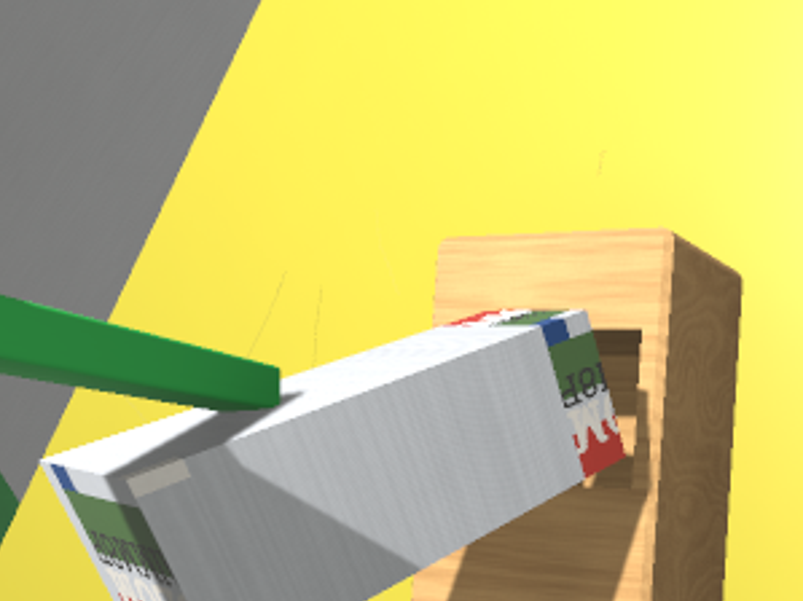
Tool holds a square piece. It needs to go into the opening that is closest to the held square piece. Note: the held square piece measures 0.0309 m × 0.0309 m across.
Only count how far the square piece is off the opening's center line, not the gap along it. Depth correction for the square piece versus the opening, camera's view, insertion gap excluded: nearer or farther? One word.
farther

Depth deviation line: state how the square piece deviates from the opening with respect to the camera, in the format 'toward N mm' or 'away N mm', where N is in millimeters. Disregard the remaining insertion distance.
toward 6 mm

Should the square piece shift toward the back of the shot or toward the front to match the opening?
Toward the back

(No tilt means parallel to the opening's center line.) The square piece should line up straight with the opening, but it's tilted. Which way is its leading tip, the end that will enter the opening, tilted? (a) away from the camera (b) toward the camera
b

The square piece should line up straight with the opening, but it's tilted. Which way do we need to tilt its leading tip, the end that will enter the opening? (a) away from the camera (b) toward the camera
a

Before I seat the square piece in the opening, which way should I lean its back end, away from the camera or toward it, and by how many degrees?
Toward the camera, by 11 degrees.

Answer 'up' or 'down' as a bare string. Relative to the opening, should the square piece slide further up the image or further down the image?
down

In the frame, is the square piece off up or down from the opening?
up

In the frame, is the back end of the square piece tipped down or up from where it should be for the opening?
down
